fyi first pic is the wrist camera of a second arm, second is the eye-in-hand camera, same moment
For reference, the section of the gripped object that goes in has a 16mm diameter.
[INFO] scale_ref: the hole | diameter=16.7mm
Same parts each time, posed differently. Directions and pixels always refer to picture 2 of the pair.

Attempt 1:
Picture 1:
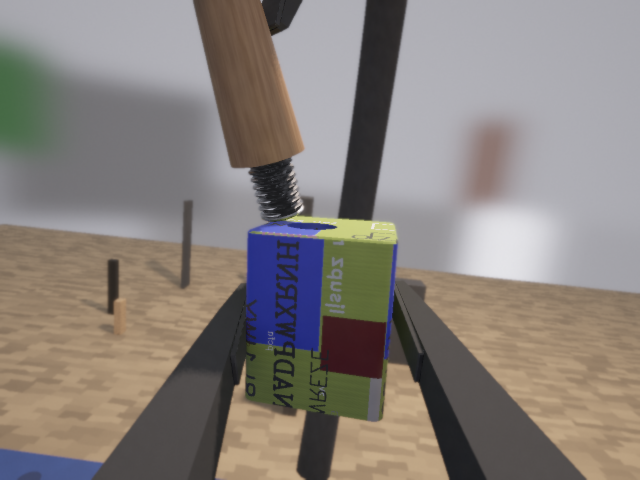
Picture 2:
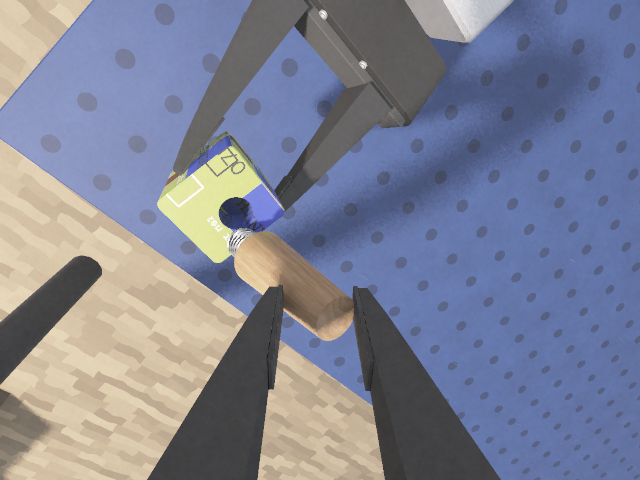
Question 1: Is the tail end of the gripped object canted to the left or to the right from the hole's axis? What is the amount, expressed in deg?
21° right
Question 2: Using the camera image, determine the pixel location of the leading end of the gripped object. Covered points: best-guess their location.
(241, 242)
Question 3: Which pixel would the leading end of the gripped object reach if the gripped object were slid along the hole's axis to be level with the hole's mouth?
(240, 239)

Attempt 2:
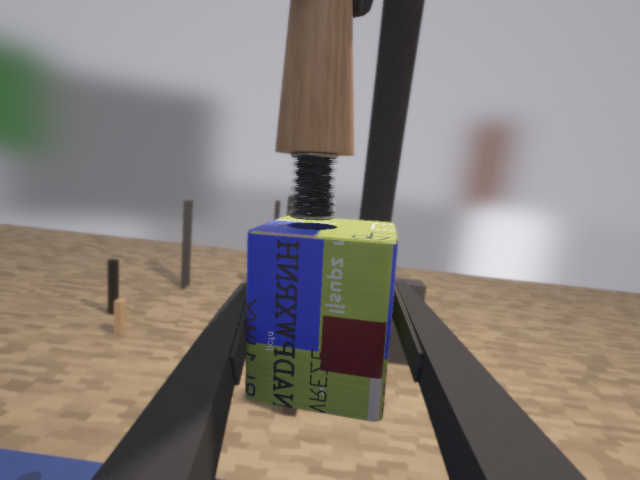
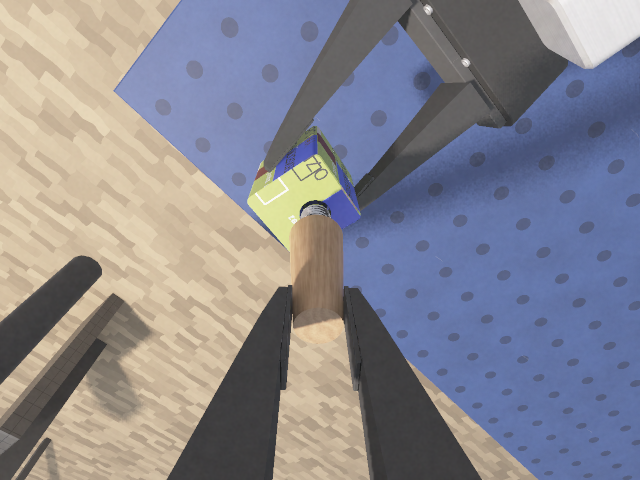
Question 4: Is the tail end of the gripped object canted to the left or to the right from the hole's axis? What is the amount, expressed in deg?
0°
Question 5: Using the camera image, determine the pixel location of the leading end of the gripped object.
(315, 217)
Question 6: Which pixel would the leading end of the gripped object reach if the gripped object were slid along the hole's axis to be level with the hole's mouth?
(315, 214)

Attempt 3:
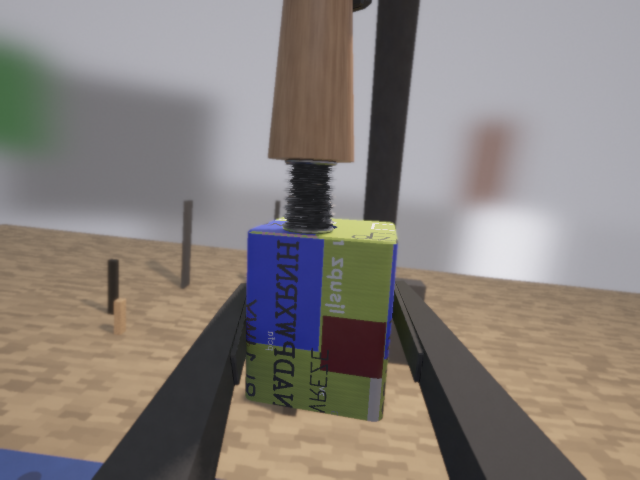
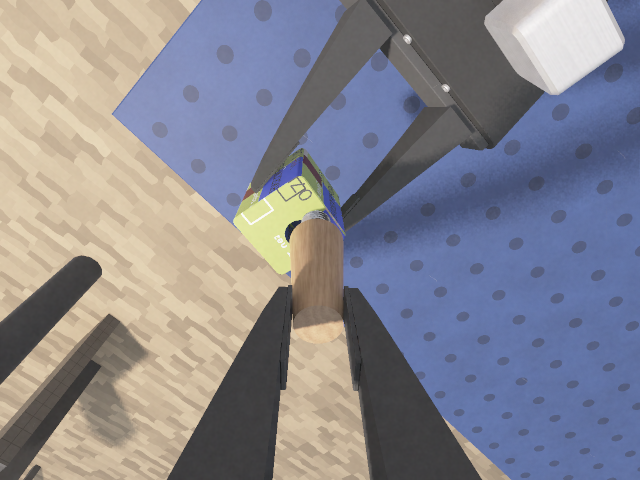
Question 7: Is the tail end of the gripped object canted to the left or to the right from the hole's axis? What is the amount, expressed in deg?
0°
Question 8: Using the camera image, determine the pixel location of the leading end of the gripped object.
(315, 223)
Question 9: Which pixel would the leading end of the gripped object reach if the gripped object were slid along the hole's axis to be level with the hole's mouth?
(315, 223)

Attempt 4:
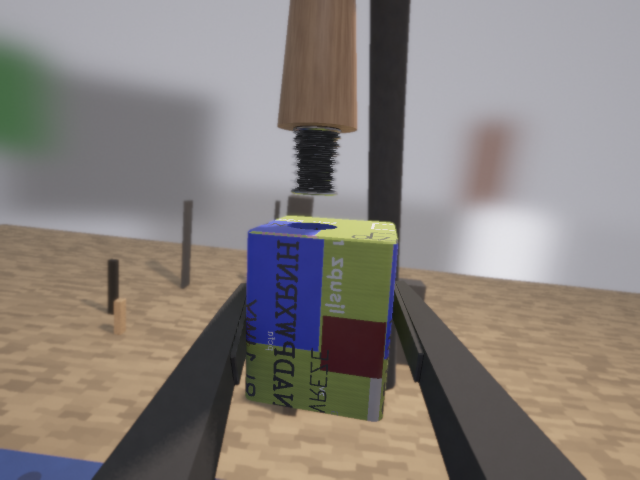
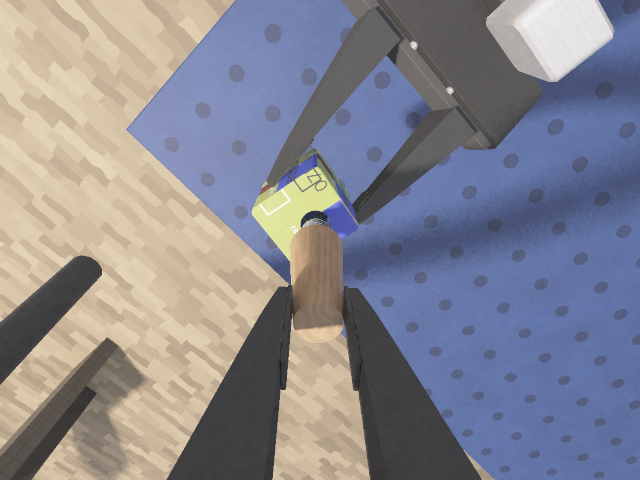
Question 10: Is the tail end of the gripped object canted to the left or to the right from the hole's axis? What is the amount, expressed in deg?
0°
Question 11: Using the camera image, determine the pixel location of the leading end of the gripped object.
(315, 231)
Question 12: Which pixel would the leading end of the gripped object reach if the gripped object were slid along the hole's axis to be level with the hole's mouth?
(315, 224)
